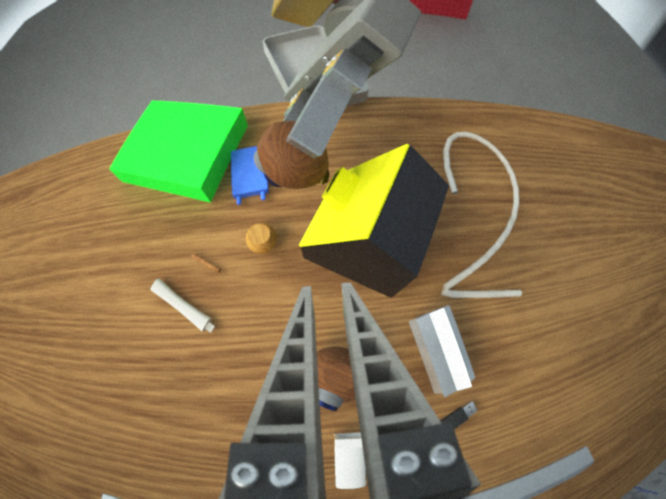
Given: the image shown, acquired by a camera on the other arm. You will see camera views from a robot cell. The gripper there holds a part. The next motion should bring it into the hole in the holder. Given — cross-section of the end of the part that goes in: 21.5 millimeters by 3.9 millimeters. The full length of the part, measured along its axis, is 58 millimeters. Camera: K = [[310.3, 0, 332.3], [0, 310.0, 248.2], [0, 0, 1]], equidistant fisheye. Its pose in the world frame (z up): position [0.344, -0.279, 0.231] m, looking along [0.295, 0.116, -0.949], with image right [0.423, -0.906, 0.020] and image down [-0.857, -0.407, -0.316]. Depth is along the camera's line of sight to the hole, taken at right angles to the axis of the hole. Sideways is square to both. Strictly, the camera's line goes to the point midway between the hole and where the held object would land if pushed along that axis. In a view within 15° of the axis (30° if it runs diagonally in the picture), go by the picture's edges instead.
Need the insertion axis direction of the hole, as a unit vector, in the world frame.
[0.00, -0.84, -0.54]
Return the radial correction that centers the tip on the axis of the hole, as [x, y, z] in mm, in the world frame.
[-1.1, -1.2, 1.8]
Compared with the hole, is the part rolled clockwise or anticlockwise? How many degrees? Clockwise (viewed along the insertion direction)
16.3° anticlockwise
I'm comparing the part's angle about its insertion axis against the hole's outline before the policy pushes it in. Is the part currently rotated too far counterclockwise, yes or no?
Yes.
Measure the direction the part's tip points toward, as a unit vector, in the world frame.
[0.11, -0.77, -0.63]
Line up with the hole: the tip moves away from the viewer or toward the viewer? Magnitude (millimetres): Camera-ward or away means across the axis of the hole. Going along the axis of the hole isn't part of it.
Hard to tell from this view: probably between 7.0 mm toward and 4.0 mm away. I'd look again from closer, or from another side.
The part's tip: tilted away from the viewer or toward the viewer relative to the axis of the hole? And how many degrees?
8.7° away
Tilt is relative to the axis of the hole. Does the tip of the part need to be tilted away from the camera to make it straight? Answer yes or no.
no
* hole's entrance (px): (332, 181)
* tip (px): (328, 178)
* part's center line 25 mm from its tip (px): (302, 160)
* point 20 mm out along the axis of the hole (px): (311, 165)
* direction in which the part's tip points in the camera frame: [0.73, 0.42, 0.54]
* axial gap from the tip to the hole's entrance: 3.4 mm
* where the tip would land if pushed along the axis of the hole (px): (331, 181)
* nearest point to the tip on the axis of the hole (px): (328, 179)
